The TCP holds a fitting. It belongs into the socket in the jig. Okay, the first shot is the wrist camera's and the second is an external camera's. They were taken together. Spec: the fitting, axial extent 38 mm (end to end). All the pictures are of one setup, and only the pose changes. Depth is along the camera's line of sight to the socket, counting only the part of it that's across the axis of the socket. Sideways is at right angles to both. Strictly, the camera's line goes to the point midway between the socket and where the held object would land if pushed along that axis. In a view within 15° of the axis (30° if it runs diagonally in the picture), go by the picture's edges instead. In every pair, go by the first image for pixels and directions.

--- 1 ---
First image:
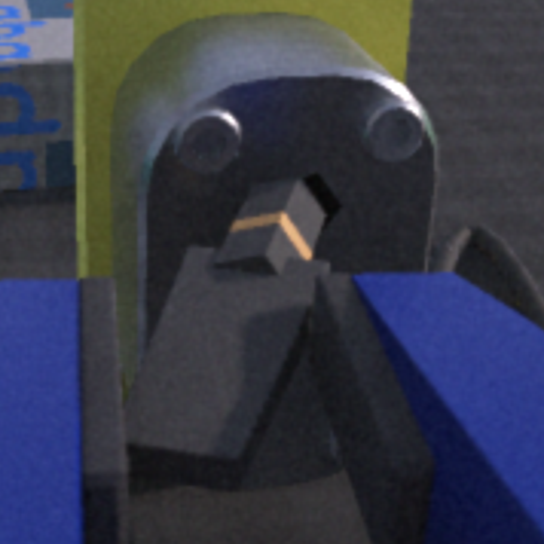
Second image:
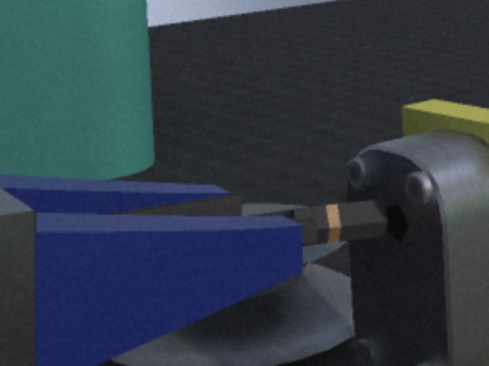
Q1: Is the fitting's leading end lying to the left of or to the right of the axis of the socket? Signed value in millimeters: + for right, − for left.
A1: -1.0

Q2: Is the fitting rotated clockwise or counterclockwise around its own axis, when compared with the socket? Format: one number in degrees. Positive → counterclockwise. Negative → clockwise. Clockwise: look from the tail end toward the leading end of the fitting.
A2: 1

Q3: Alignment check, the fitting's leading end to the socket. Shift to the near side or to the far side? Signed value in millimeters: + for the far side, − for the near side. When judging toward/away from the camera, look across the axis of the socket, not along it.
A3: 1.9
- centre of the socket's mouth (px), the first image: (303, 209)

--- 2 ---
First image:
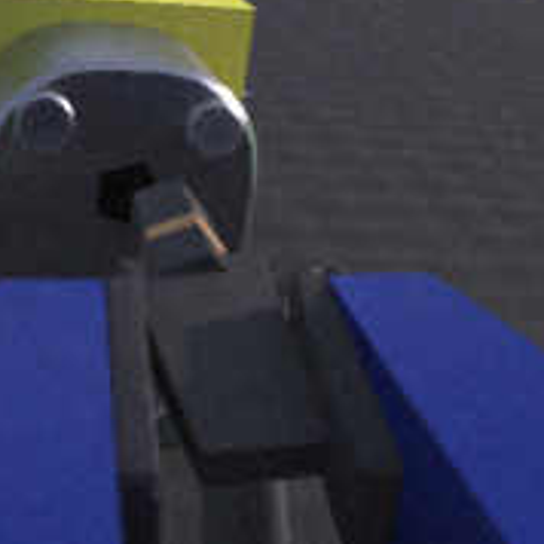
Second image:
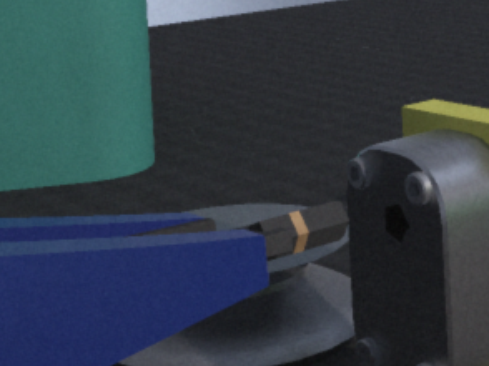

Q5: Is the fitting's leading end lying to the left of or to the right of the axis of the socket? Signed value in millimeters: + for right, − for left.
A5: 2.2

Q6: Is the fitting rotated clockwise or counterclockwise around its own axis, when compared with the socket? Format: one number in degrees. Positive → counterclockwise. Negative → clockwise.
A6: 6

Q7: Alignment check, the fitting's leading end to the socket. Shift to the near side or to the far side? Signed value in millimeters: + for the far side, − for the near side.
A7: 2.9
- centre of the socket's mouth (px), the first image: (128, 194)
